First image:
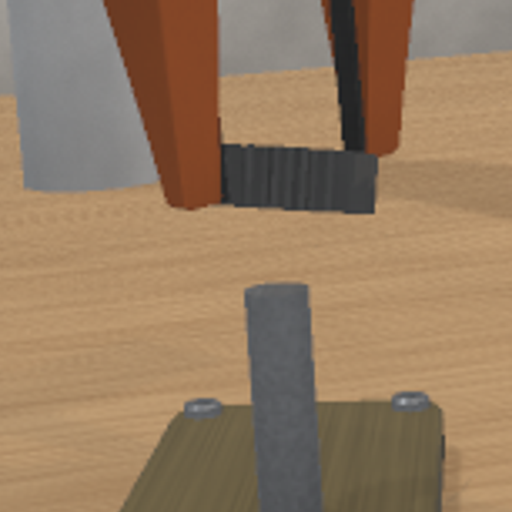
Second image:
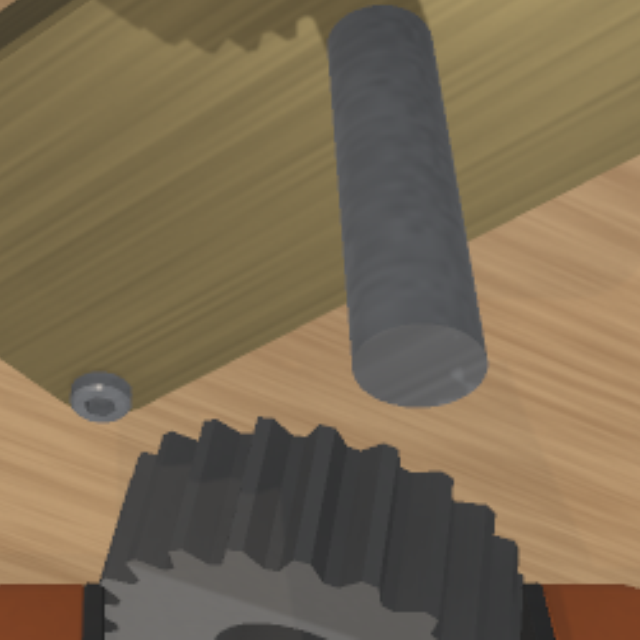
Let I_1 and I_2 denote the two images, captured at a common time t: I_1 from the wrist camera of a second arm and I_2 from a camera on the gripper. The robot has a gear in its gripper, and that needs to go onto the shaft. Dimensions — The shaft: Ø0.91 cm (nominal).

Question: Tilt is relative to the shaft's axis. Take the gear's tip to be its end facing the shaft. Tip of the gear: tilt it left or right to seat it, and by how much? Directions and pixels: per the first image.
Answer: Right by 7°

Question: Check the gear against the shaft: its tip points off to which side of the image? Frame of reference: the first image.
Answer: Left

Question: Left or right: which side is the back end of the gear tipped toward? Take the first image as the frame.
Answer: Right

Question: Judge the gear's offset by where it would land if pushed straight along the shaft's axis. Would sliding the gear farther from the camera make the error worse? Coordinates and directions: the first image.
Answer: Yes

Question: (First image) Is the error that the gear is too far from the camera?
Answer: Yes

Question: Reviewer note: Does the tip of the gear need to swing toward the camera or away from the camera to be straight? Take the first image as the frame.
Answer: The tip needs to swing 10° away from the camera.

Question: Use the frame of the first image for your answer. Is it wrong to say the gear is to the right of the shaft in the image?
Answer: No

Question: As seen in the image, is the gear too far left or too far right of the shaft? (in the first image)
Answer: Too far right

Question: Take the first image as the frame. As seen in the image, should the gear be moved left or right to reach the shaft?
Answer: Left
